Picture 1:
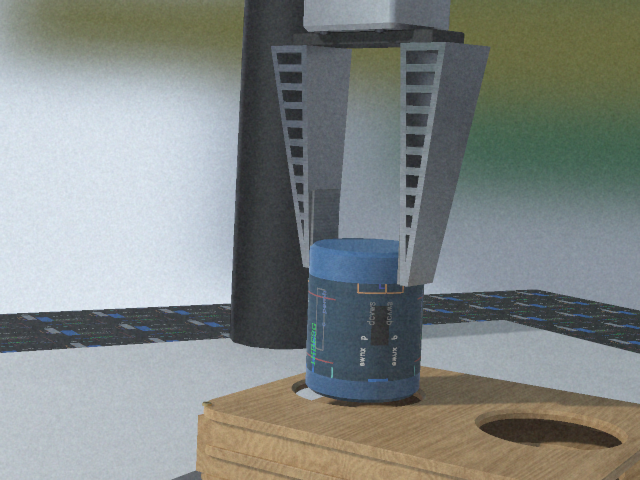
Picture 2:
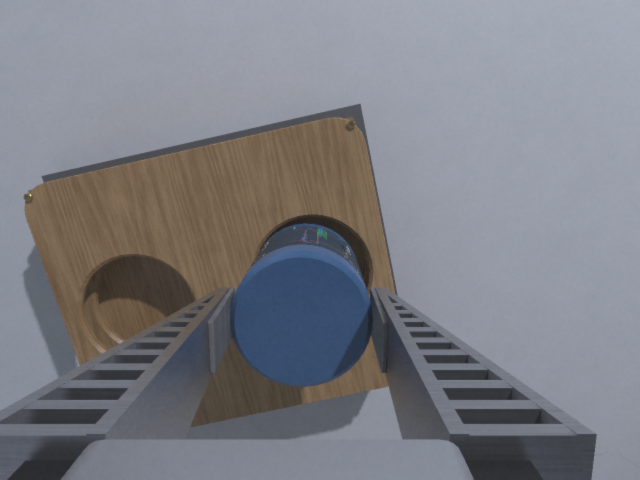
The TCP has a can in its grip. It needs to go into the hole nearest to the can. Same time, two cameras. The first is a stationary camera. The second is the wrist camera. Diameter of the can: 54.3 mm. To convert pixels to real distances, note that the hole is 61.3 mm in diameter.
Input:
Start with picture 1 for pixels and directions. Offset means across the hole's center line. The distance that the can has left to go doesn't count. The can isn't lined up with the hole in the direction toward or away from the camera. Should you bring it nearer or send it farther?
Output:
Farther
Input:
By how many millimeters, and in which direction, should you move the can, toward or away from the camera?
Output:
3 mm away from the camera
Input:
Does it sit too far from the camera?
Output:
No.
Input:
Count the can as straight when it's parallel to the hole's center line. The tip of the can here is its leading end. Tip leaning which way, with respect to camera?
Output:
Away from the camera.
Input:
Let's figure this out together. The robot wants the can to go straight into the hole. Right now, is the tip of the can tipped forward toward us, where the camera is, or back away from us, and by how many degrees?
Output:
Back away from us, 2 degrees.
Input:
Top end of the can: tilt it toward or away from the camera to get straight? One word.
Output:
away
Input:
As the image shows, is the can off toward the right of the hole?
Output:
Yes
